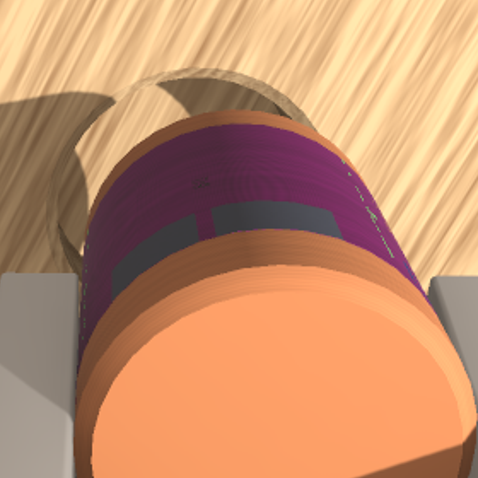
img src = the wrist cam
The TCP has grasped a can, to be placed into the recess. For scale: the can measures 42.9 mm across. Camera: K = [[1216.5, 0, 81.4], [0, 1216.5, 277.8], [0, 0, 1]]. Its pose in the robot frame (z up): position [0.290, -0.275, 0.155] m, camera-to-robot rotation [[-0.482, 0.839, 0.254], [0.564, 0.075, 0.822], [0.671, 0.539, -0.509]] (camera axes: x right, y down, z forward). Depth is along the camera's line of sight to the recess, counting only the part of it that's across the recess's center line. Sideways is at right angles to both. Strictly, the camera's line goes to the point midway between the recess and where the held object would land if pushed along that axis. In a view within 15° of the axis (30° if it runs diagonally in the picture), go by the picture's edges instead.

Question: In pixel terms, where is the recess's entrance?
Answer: [191, 212]

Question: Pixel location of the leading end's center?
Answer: [229, 245]

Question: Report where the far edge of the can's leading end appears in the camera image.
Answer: [286, 347]

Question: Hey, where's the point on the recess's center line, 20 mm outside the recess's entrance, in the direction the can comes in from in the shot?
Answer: [215, 256]

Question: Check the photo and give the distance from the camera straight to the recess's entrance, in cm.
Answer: 20.1 cm

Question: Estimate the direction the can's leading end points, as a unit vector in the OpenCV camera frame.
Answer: [0.02, -0.42, 0.91]

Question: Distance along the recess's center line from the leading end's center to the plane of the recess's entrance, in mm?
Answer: 22.0 mm

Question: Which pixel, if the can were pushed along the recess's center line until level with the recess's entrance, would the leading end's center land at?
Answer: [201, 198]

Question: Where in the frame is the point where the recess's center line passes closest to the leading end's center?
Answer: [218, 261]

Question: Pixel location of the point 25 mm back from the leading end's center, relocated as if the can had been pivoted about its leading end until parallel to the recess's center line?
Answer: [269, 314]

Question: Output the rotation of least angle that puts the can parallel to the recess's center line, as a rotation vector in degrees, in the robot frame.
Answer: [-5, -4, -4]

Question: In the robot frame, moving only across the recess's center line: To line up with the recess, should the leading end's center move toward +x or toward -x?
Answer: +x

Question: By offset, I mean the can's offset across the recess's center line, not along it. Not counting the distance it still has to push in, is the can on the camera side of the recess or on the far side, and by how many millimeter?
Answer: On the camera side, 1.3 mm.

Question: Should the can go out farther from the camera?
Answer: Yes

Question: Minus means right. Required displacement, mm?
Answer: 2.5 mm

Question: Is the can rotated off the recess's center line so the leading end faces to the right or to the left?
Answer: Right
